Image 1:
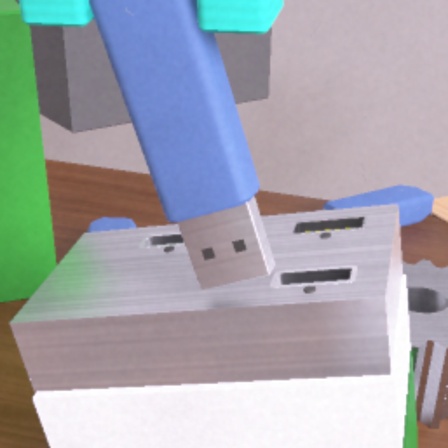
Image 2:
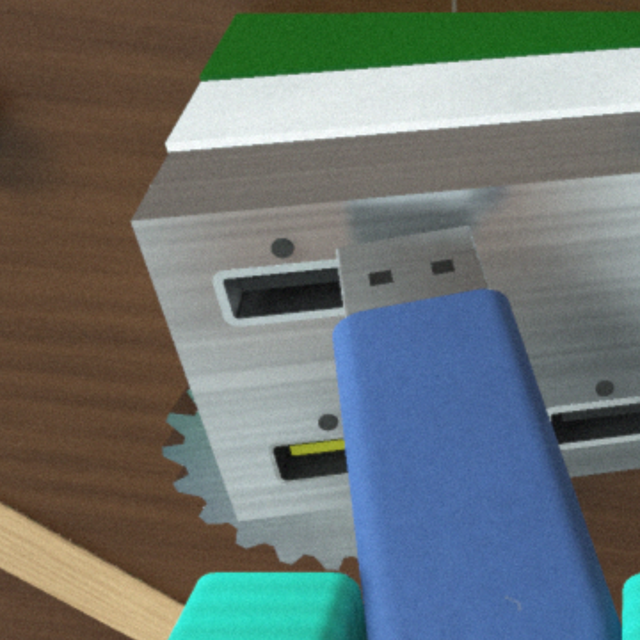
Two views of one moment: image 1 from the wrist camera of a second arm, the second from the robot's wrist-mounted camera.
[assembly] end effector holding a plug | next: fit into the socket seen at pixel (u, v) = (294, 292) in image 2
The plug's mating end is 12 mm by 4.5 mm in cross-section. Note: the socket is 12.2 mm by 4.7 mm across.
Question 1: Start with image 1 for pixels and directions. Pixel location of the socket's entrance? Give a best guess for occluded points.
(313, 276)
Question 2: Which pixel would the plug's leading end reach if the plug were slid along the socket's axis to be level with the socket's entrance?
(241, 294)
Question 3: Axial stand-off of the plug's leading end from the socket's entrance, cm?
0.27 cm
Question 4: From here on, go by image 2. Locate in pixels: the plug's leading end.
(406, 254)
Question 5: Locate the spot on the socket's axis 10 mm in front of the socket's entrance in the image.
(278, 358)
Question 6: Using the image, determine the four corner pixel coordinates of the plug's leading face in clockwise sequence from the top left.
(335, 246), (469, 223), (472, 261), (343, 285)
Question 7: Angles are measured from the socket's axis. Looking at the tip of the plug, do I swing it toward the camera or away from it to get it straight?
Away
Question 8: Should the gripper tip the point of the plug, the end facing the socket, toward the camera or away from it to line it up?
Away from it
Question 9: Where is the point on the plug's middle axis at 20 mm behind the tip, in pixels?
(441, 407)
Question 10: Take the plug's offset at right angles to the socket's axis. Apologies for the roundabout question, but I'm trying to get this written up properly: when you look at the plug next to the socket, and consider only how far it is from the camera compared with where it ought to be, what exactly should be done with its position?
Move it farther from the camera
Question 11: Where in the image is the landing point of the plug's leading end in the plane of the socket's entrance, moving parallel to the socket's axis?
(407, 238)
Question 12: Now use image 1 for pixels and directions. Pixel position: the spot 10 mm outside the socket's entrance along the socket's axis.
(306, 217)
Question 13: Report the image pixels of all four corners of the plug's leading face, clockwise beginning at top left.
(208, 282), (276, 265), (270, 275), (200, 291)
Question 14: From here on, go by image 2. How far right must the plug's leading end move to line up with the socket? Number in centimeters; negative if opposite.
-0.94
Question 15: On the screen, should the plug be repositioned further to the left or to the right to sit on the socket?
It should be repositioned further to the left.
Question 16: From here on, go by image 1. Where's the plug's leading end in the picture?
(238, 278)
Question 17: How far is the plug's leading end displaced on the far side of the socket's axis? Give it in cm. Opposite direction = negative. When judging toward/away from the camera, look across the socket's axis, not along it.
-0.21
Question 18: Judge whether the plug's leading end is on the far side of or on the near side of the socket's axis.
near side
